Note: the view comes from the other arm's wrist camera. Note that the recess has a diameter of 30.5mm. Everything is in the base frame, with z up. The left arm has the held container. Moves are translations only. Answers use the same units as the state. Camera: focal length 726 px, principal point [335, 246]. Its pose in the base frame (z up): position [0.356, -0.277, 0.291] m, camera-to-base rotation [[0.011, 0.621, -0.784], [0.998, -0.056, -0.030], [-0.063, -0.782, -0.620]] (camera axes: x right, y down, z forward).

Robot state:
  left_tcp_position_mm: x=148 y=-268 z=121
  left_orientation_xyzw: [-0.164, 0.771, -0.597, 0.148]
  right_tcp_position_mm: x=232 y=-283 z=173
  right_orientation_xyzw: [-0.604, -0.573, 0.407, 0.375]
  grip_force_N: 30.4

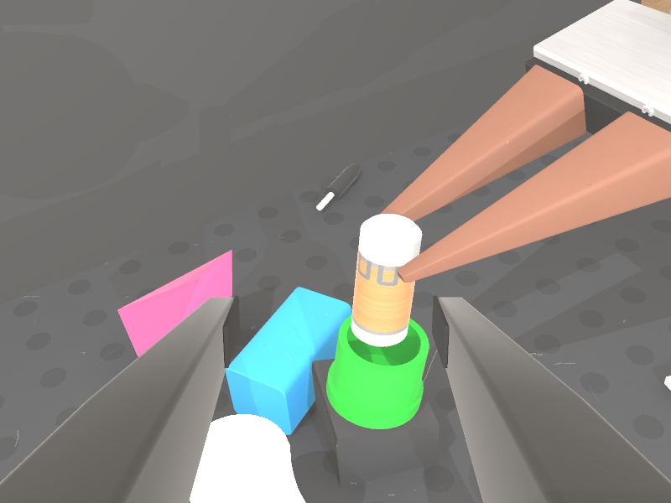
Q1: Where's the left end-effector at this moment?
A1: x=148 y=-268 z=121
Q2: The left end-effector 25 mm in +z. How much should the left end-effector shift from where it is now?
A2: x=0 y=0 z=25
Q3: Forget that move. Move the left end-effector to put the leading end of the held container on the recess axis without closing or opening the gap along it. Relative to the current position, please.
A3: x=-3 y=3 z=-1
